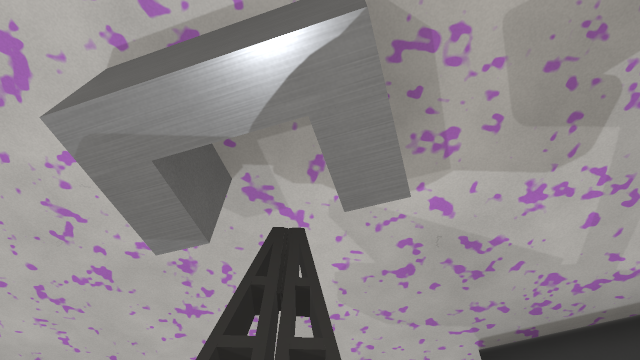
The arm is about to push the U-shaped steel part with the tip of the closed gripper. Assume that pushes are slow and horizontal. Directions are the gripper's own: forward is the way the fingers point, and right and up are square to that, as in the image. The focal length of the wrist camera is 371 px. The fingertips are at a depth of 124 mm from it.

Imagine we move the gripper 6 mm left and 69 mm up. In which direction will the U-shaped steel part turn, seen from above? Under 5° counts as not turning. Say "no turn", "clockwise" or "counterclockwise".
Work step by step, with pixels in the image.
The push goes from [288, 236] to [253, 14].
In the image, it goes mostly up.
The center of mass is at [241, 114]. Projected to the push's height, it's at [233, 133].
The push's line passes right of the center of mass.
Pushing up, right of the center of mass, turns it counterclockwise.
Answer: counterclockwise

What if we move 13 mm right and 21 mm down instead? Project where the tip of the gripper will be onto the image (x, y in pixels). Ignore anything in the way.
[324, 278]

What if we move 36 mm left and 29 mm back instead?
[147, 309]

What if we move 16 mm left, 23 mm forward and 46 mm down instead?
[260, 270]

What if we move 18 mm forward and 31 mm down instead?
[294, 259]
